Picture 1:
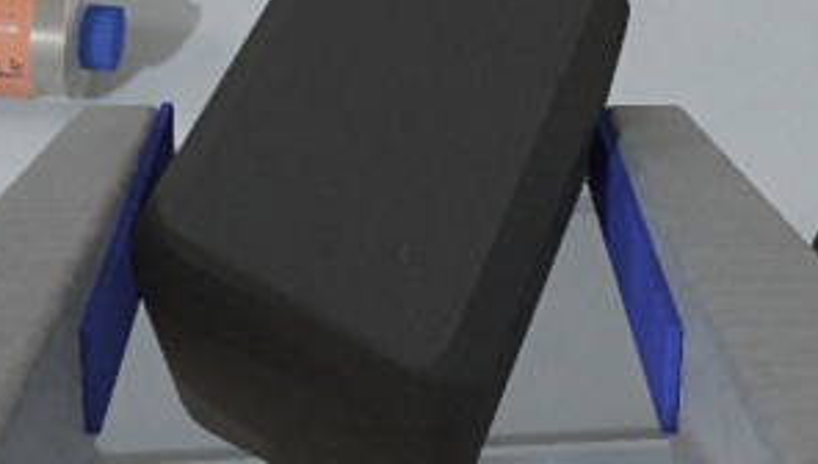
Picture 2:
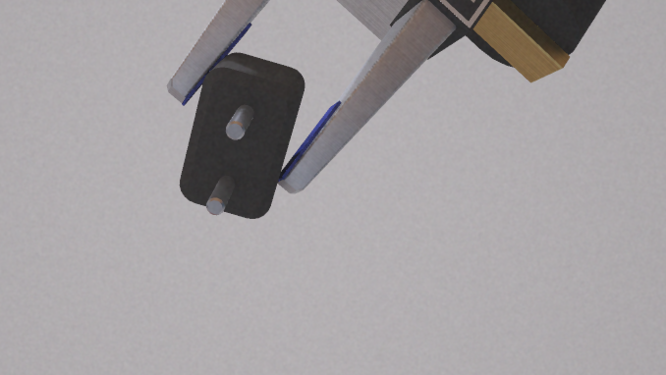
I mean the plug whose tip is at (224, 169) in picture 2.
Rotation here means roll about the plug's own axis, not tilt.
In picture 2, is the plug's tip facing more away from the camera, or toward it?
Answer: toward
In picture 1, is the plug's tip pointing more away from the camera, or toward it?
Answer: away
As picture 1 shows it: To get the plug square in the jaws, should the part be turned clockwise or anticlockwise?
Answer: anticlockwise
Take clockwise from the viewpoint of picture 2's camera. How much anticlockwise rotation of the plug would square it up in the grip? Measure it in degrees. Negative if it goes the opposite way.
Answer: -25
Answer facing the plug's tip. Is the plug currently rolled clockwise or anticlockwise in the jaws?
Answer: anticlockwise
